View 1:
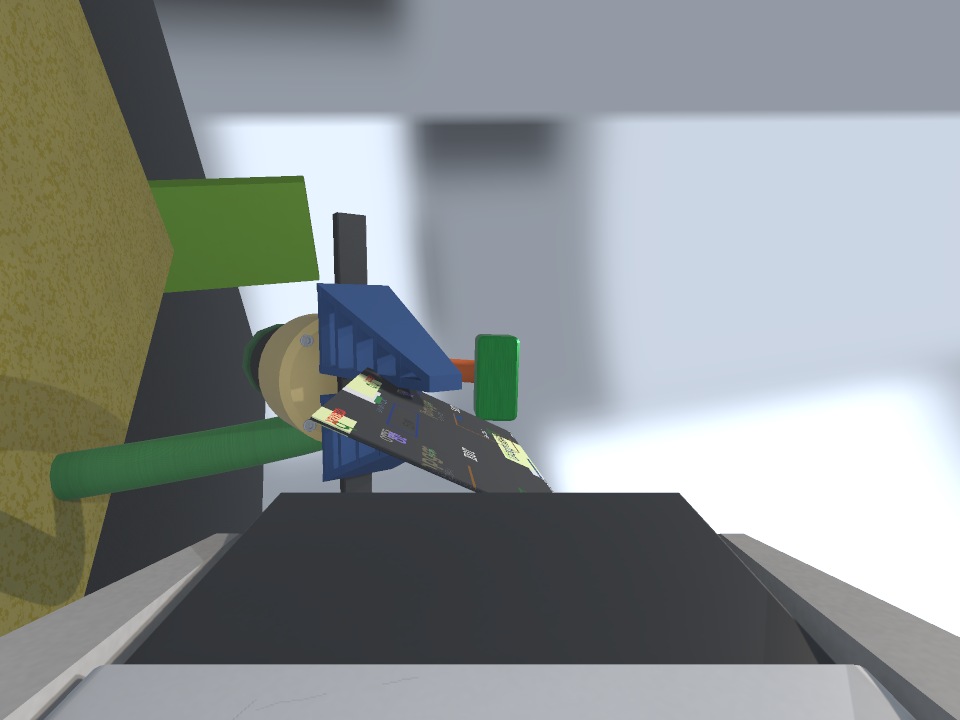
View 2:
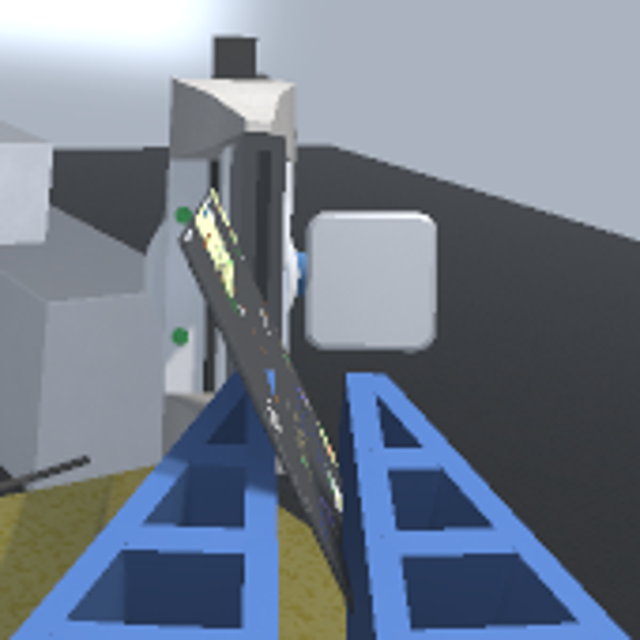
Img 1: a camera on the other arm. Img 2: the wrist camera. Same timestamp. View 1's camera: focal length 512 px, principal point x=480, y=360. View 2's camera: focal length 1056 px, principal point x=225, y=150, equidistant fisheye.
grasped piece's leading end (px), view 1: x=452, y=479

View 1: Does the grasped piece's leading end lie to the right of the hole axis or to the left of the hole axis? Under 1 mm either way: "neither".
left
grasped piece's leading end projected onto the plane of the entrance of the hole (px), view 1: x=448, y=512
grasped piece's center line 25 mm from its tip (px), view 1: x=446, y=445
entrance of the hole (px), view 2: x=260, y=294

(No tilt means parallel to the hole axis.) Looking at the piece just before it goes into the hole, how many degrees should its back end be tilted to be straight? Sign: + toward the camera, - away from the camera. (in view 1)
+5°

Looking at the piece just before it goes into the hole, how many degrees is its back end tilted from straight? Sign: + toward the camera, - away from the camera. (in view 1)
-5°
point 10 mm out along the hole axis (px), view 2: x=266, y=297
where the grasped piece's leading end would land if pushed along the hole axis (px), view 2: x=265, y=320
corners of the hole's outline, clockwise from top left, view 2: x=257, y=150, x=271, y=150, x=263, y=437, x=250, y=437

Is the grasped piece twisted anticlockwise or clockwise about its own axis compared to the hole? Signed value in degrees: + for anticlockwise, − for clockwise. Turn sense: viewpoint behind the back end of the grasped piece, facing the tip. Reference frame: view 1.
+26
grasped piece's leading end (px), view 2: x=272, y=325
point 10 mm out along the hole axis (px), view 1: x=479, y=491
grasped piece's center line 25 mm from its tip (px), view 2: x=276, y=354

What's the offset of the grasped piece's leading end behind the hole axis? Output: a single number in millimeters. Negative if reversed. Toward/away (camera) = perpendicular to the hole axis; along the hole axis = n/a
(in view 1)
-0.6
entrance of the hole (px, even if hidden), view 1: x=479, y=518

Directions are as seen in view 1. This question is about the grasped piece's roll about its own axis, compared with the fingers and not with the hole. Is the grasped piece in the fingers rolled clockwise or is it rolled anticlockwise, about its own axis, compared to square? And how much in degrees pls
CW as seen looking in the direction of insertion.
anticlockwise, 26 deg

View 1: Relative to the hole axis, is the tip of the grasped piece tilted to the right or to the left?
right

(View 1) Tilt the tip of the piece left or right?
Left
